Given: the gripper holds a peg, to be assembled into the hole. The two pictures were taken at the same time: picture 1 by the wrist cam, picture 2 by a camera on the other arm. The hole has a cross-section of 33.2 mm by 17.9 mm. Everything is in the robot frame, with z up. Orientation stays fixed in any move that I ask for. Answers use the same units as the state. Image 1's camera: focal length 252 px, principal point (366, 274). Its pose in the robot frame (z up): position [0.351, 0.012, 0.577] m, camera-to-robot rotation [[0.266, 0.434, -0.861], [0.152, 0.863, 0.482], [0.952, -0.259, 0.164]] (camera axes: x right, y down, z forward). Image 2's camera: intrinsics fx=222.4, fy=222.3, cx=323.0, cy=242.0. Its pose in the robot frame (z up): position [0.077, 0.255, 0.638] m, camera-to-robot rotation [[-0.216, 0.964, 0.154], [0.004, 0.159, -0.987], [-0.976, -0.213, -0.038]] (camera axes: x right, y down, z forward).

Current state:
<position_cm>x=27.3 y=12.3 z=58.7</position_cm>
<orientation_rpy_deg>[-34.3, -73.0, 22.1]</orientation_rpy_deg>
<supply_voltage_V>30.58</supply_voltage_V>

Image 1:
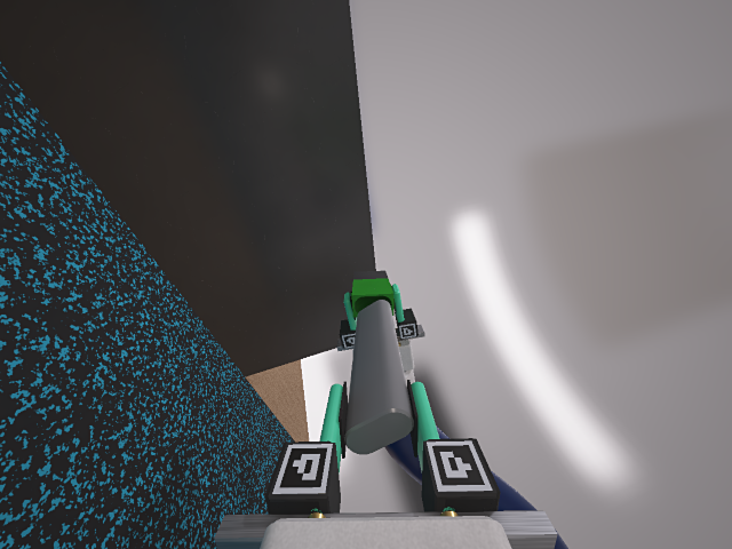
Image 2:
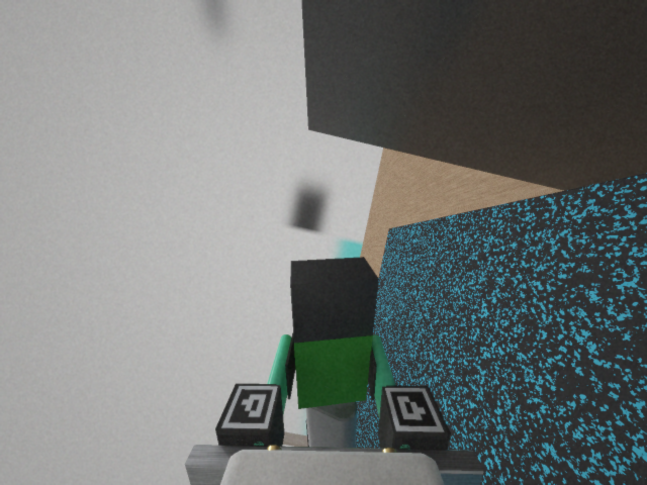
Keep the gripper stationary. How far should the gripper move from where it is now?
x=0.0 y=0.0 z=0.0

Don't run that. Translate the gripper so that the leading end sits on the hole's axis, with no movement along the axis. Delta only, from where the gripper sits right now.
x=-0.1 y=-0.3 z=0.0
